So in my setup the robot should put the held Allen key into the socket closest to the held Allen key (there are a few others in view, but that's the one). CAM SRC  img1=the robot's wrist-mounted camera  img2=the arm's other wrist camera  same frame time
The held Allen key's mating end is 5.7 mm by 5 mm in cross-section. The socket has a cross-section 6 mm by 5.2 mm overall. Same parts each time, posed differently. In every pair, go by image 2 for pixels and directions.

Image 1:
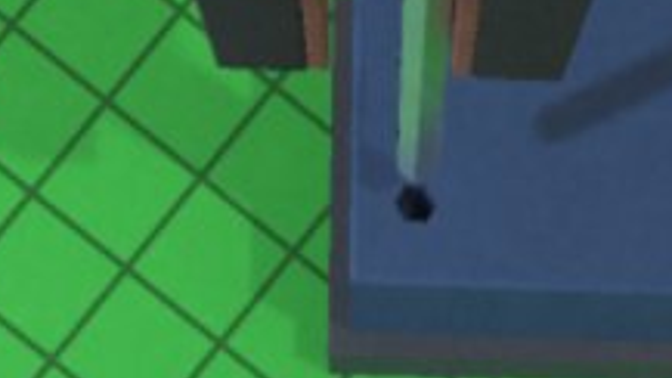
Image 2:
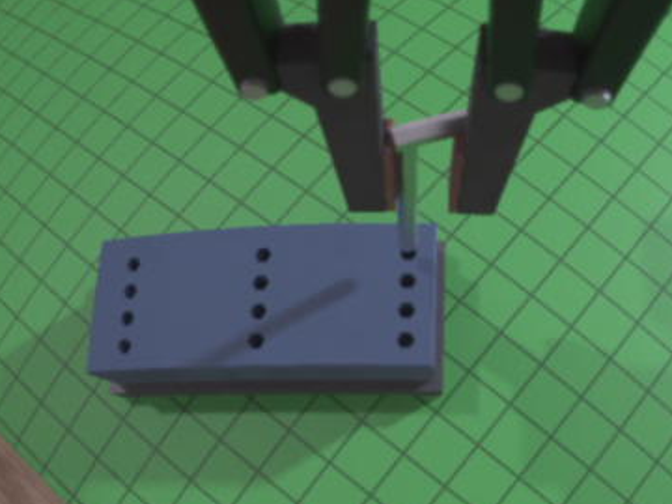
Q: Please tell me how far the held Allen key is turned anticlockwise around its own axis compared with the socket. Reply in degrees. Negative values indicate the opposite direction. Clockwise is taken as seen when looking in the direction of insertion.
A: 20
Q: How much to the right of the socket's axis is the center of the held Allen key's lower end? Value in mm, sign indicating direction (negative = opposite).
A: 0.0
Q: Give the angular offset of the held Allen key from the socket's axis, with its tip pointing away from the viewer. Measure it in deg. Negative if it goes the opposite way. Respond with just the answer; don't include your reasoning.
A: 0
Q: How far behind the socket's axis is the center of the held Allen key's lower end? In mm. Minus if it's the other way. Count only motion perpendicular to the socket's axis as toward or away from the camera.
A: -1.2

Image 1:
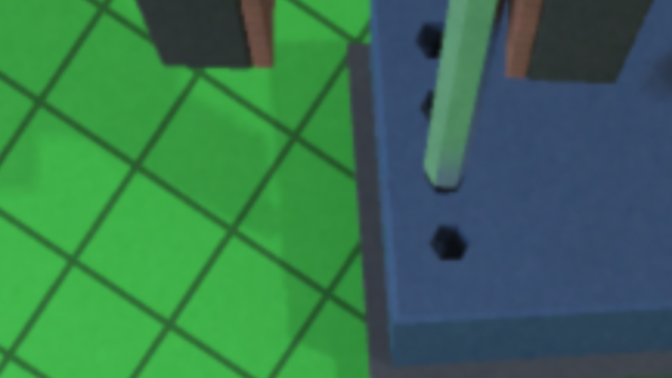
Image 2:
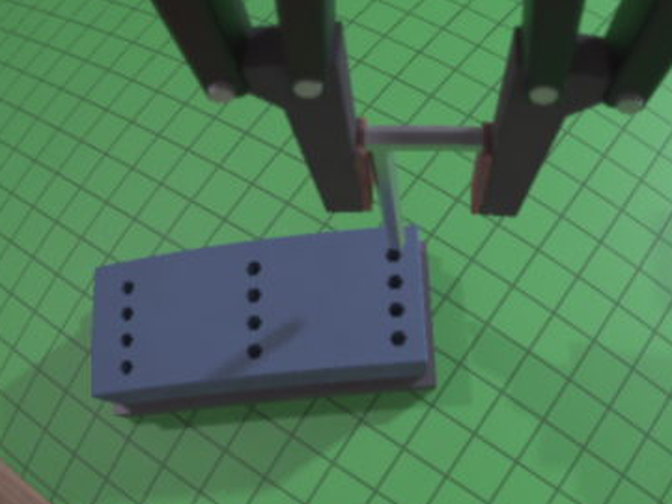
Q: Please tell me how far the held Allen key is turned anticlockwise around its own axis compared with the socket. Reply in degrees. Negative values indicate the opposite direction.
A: -5
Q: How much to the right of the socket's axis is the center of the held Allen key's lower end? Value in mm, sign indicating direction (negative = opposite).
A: 1.3
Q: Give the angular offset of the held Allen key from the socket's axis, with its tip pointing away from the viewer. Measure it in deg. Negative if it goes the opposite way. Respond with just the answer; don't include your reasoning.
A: 0
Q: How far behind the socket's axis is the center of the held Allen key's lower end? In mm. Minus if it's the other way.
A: -3.1

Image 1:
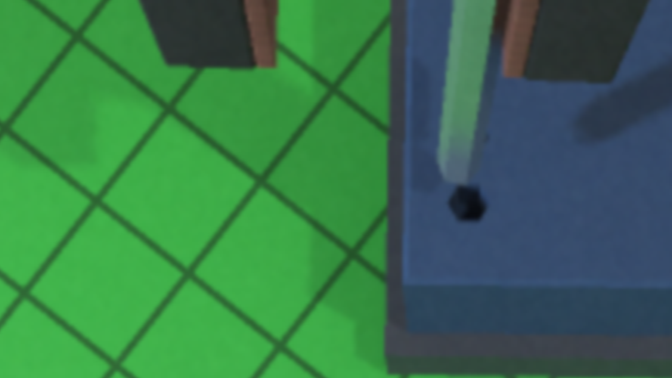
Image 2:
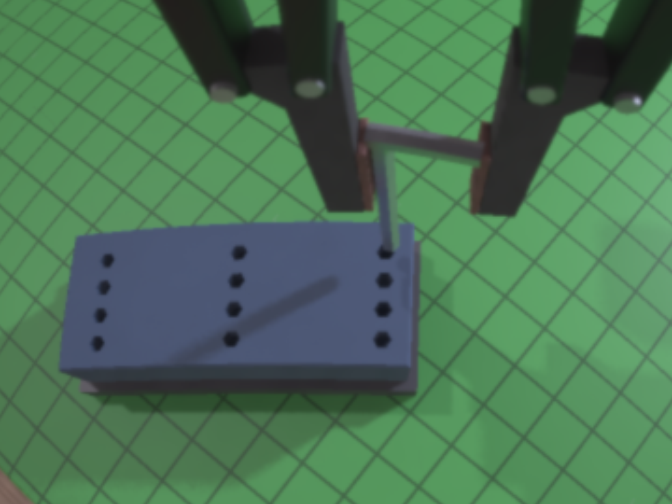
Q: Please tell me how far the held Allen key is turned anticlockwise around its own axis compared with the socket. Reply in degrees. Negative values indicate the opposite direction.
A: -11
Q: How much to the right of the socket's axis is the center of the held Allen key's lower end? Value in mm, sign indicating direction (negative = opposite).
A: 1.5
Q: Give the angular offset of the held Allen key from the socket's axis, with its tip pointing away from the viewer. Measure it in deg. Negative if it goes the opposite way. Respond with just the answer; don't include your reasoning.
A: 0
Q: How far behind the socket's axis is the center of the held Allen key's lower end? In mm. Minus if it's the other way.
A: -1.1

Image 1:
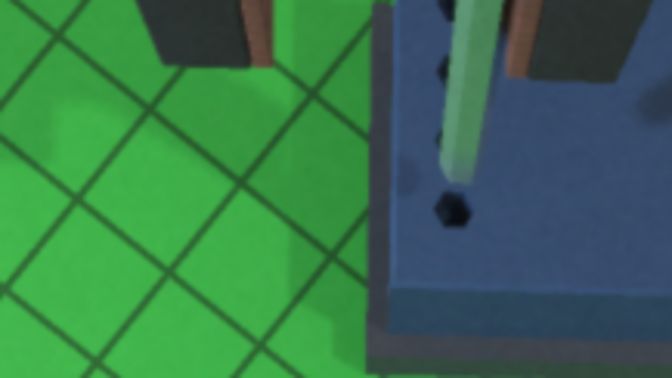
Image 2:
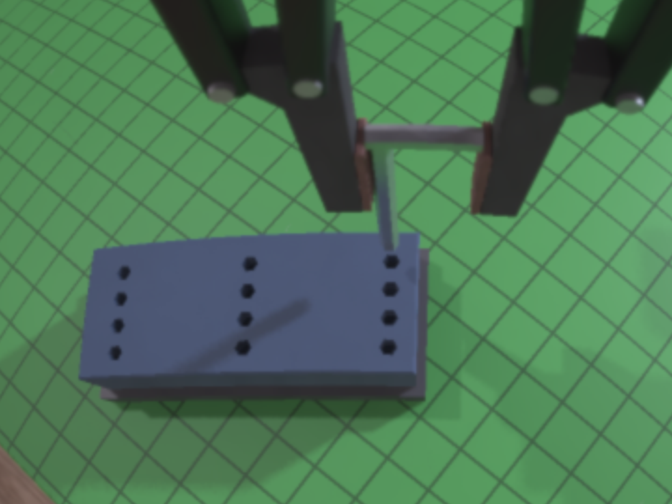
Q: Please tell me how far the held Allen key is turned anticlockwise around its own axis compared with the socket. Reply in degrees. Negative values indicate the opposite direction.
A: 0
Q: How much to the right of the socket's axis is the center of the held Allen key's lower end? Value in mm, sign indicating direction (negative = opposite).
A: 0.0
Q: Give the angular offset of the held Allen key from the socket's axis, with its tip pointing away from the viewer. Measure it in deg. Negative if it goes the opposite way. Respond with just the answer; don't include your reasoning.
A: 0
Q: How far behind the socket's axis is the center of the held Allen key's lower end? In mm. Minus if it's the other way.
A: 0.0

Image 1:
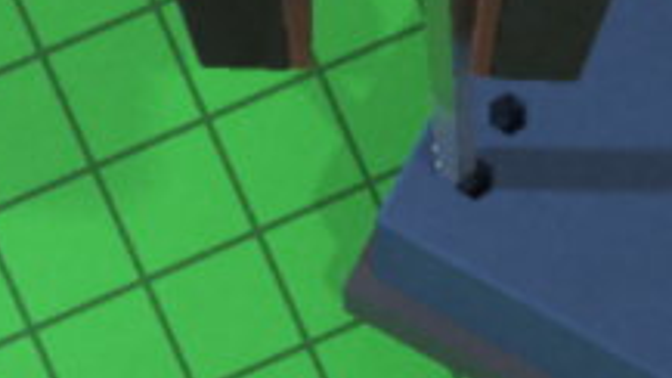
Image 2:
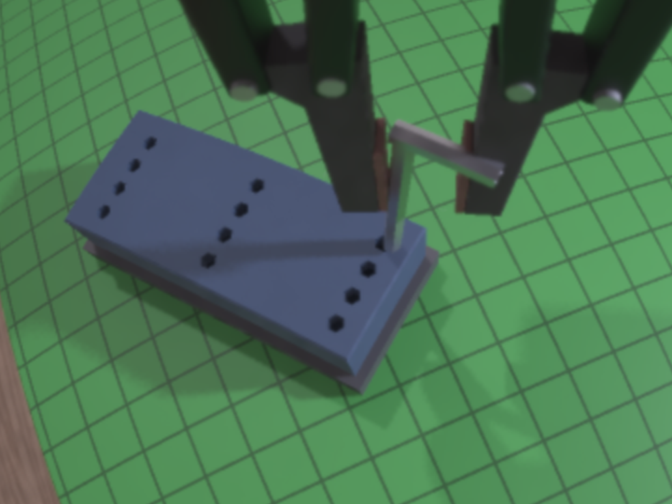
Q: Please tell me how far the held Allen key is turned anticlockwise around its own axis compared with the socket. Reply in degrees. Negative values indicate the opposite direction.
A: 4
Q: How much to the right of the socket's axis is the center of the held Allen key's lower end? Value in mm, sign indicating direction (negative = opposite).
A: 2.3
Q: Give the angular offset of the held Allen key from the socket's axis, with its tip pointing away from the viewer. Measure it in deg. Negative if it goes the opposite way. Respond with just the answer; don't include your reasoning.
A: 0
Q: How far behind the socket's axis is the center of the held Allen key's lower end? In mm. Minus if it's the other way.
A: -1.6
